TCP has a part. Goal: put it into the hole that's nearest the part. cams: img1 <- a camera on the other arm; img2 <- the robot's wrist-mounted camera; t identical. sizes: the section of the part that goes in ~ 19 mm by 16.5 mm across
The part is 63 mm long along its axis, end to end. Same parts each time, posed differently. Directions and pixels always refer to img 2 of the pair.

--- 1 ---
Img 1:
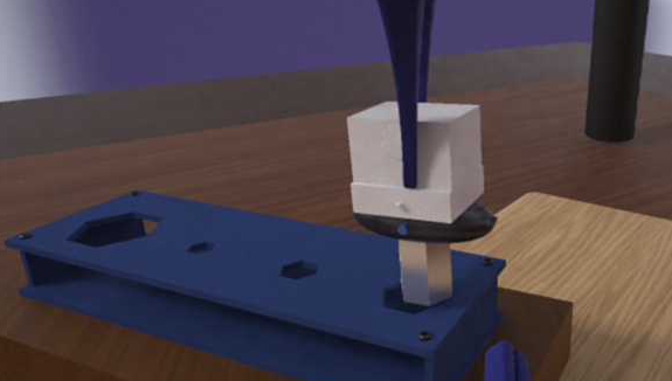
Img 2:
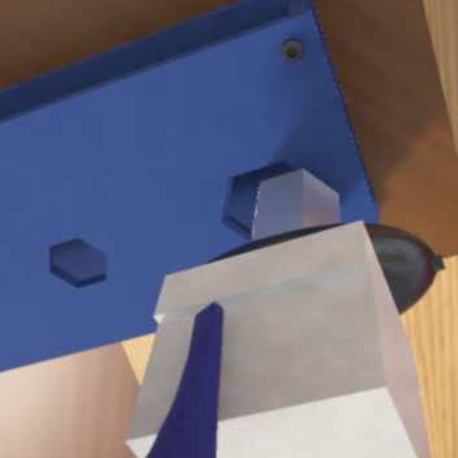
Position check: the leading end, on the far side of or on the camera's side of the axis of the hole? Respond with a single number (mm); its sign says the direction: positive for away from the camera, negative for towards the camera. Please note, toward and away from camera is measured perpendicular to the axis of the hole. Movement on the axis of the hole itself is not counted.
-1.8

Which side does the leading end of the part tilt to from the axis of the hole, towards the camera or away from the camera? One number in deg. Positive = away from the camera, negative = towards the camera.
+0.2

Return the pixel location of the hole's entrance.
[273, 206]

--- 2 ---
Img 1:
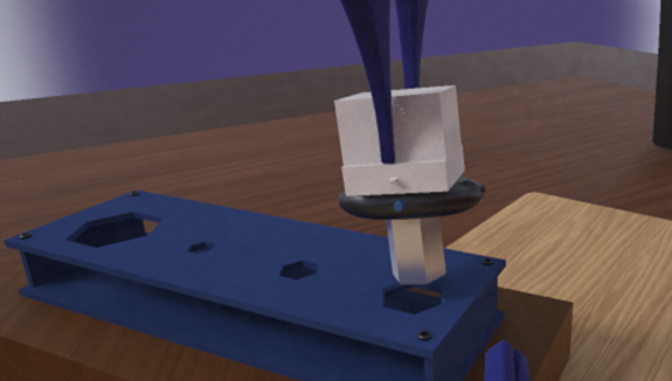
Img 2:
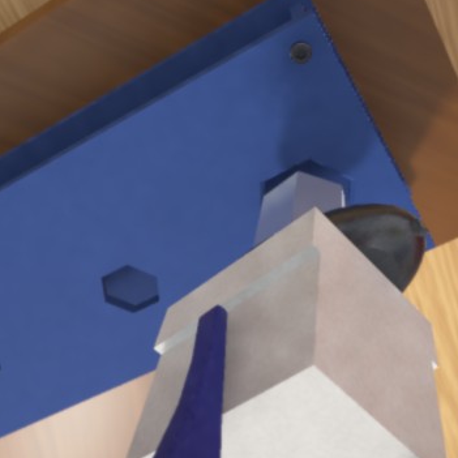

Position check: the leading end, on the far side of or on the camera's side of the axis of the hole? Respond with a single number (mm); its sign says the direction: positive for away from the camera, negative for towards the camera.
-3.3

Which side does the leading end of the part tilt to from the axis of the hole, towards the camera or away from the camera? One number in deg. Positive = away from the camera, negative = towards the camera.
+1.8

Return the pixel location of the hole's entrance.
[307, 204]

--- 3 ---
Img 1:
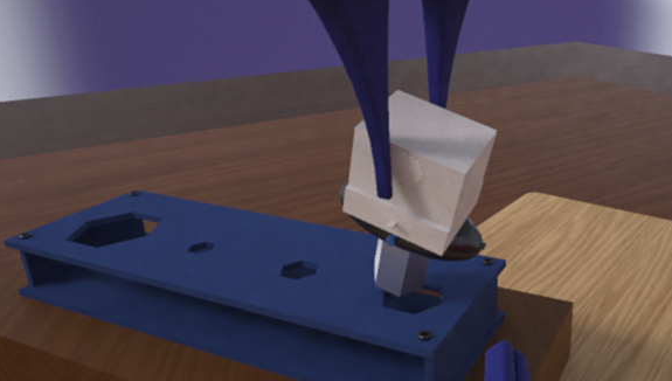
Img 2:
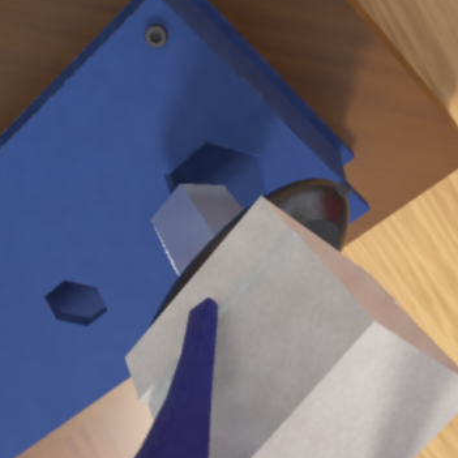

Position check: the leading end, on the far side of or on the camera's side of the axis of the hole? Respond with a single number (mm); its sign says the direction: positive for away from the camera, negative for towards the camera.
+4.2

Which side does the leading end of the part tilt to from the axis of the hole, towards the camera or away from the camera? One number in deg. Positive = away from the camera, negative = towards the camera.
+6.9

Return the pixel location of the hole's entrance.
[219, 189]
